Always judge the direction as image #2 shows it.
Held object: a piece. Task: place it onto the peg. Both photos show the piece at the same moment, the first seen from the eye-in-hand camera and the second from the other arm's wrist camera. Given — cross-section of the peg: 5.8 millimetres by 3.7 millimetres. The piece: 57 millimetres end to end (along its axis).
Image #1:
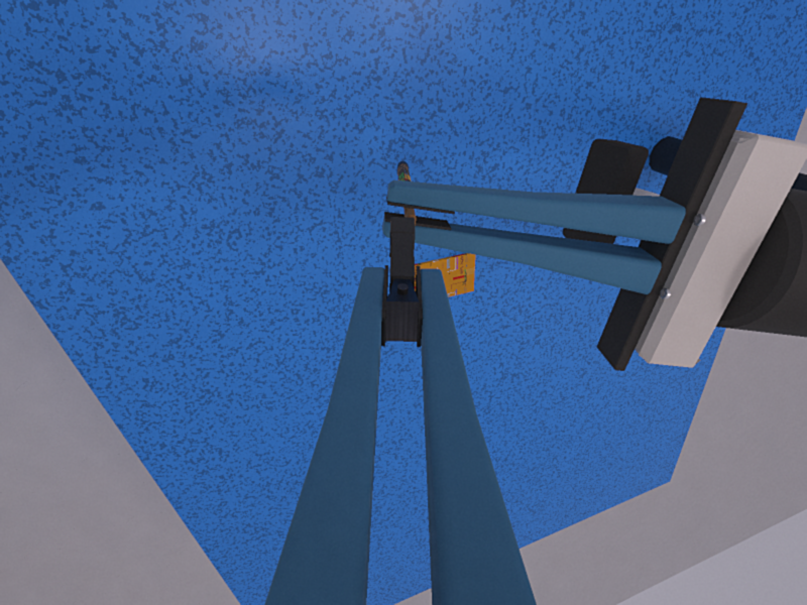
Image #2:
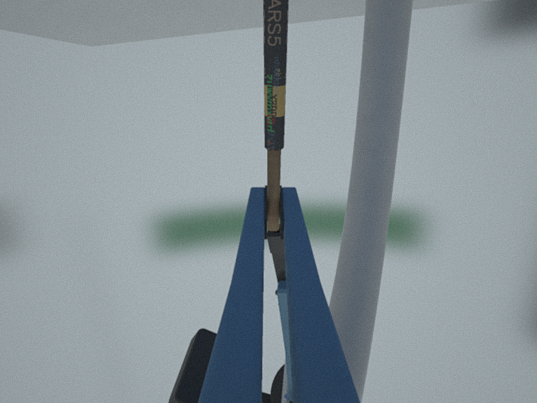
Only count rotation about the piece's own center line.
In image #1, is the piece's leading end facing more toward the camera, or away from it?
away
